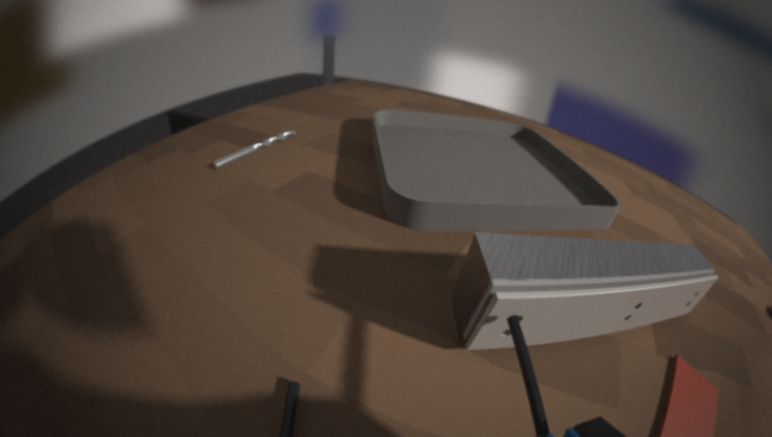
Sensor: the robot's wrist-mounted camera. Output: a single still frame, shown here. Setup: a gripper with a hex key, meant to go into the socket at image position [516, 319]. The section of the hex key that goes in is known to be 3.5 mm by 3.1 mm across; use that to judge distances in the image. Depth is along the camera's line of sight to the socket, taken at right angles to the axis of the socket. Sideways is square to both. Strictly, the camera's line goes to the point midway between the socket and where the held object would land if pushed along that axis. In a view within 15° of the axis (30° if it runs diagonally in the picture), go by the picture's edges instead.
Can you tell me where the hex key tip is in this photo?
(512, 317)

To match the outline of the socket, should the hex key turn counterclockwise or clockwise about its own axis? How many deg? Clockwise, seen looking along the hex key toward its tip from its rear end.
Can't tell exactly from this view: somewhere between 22 degrees clockwise and 15 degrees counterclockwise. A closer look or another angle would help.

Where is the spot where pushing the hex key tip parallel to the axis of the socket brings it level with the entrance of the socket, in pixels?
(510, 312)

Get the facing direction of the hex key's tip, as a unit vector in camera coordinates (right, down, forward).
[0.01, -0.60, 0.80]

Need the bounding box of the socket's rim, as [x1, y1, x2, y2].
[510, 315, 523, 323]

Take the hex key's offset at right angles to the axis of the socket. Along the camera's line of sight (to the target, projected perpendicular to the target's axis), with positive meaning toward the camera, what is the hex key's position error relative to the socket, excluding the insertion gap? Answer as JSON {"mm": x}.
{"mm": 5}

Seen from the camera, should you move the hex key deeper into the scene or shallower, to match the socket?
Deeper

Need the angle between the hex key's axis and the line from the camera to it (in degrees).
61

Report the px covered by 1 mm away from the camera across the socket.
1.6

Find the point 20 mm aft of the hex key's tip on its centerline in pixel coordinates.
(531, 383)

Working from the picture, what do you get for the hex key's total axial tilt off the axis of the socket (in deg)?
0

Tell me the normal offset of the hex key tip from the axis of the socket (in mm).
5
